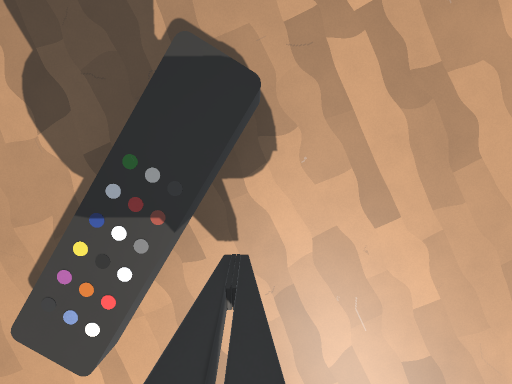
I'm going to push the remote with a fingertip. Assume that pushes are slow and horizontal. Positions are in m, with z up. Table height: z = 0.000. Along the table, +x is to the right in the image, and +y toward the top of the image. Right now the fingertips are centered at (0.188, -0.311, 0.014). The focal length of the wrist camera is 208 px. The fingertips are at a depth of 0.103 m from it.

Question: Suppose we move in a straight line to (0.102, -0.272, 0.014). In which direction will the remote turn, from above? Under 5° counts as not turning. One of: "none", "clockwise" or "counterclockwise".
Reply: clockwise

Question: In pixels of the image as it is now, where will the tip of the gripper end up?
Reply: (58, 183)
